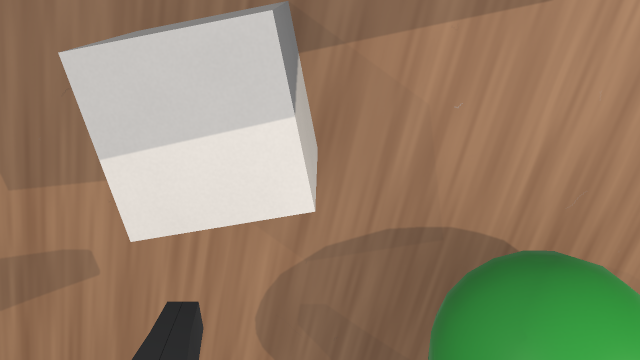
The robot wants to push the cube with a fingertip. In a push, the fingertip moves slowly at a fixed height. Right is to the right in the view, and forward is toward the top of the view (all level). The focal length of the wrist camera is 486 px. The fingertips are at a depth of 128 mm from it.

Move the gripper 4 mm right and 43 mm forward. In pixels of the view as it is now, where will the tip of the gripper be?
(185, 156)

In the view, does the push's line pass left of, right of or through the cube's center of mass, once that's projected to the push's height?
Left of it

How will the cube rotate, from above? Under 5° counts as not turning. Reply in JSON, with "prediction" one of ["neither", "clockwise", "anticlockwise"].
{"prediction": "clockwise"}
